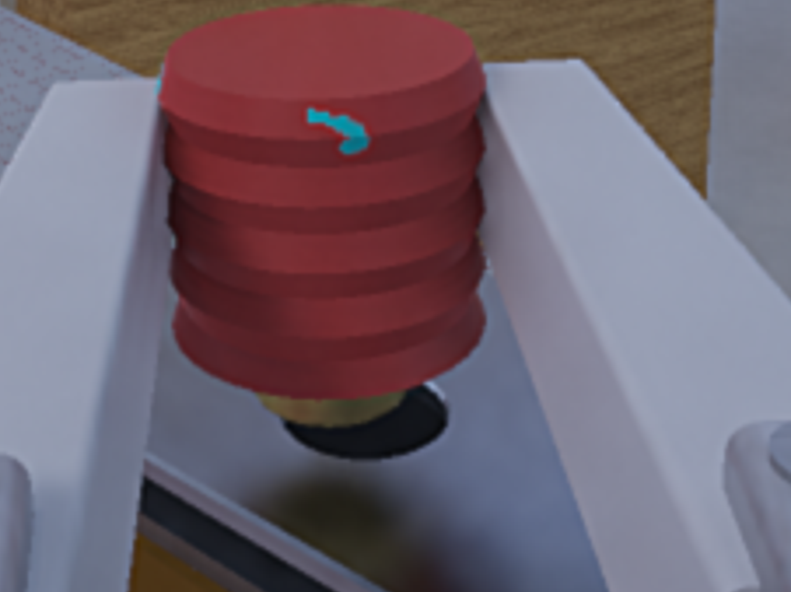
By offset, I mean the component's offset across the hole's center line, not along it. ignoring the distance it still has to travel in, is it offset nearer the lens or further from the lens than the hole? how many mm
nearer the lens, 5 mm
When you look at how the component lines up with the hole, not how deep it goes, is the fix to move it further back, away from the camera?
Yes
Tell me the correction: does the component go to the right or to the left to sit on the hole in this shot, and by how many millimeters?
To the right, 3 millimeters
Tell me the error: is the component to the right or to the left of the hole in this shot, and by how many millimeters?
To the left, 3 millimeters
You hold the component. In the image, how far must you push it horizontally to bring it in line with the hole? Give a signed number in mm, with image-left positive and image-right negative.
-3 mm
